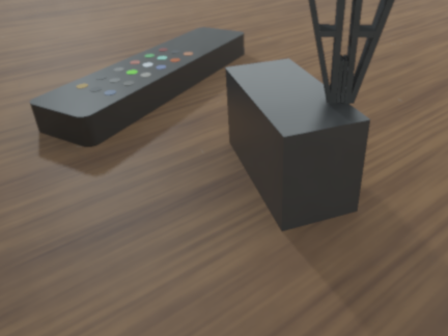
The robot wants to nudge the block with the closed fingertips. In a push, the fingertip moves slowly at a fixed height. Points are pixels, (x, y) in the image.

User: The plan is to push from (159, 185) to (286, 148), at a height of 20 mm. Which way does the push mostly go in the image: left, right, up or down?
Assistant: right

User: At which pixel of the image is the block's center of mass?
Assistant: (285, 133)

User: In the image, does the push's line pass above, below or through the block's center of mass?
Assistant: Below it

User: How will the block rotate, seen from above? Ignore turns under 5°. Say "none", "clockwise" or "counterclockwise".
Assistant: counterclockwise
